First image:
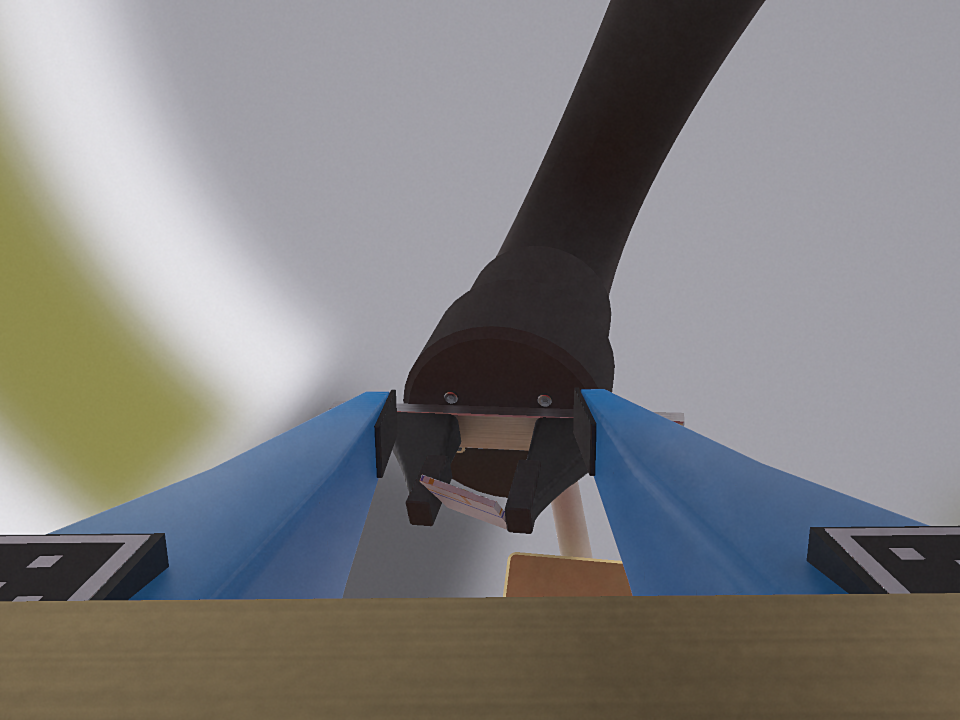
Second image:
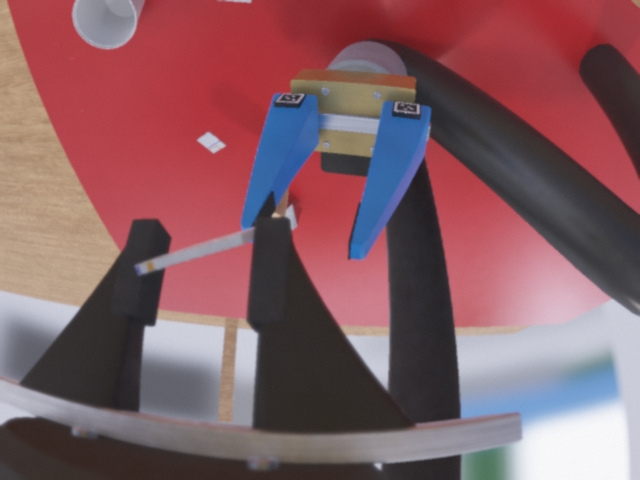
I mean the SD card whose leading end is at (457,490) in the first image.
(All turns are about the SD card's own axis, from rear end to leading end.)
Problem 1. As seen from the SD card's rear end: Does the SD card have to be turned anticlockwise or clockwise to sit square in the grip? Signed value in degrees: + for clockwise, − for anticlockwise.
15
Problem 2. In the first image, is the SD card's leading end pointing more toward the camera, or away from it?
Toward
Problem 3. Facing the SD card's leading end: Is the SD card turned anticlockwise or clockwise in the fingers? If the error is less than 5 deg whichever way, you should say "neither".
Clockwise
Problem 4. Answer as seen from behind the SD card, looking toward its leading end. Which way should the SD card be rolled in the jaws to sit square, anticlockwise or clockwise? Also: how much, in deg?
Clockwise, 15 deg
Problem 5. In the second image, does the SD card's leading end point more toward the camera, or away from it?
Away
